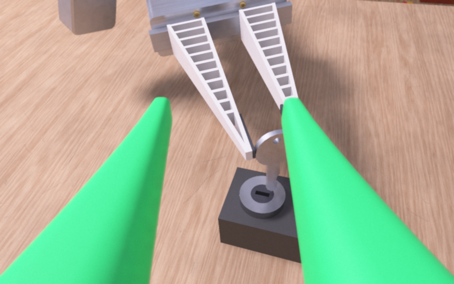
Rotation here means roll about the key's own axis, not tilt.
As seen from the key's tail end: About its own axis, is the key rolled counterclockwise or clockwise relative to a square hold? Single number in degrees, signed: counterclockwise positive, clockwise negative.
4
